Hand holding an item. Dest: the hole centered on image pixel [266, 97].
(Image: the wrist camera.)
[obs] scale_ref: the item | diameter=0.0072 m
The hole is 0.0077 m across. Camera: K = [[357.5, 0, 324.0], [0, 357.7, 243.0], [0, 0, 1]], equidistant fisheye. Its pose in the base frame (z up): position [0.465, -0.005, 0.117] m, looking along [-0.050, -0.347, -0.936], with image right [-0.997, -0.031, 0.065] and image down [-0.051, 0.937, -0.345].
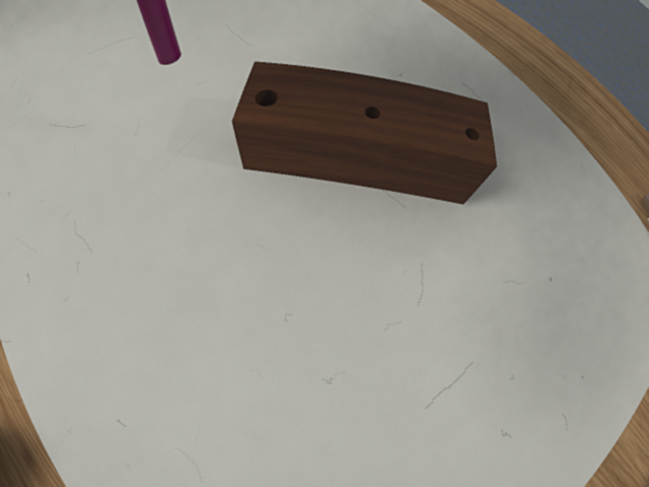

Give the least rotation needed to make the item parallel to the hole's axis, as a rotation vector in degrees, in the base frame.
[0, 0, 0]

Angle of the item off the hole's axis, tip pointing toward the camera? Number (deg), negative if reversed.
0.0

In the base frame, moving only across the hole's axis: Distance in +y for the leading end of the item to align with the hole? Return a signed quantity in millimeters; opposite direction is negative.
-2.6
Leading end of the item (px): x=169, y=57
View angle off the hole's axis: 43.8°
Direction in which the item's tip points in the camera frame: [-0.06, 0.35, 0.94]
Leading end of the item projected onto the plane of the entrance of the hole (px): x=186, y=104
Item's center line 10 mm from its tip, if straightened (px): x=161, y=31
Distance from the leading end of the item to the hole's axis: 27.4 mm
